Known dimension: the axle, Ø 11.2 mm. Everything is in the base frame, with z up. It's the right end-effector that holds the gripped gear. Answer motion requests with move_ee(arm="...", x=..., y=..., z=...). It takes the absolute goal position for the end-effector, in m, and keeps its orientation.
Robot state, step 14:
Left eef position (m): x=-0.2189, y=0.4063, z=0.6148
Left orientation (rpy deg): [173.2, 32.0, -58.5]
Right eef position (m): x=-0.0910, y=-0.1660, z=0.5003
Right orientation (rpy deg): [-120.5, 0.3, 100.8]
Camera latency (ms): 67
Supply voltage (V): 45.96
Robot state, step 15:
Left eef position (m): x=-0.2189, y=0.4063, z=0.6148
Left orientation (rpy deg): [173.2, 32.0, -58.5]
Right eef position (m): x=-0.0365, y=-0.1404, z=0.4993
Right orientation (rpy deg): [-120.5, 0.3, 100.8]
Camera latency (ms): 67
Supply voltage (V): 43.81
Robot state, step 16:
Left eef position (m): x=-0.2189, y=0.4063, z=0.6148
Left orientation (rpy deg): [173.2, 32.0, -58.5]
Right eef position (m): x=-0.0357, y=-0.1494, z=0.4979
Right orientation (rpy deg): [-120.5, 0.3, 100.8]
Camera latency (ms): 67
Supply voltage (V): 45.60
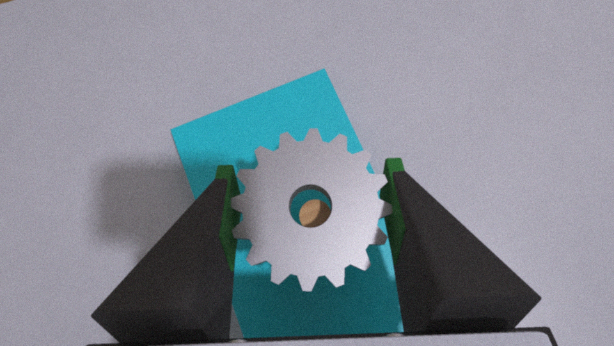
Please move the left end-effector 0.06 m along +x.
move_ee(arm="left", x=-0.1589, y=0.4063, z=0.6148)
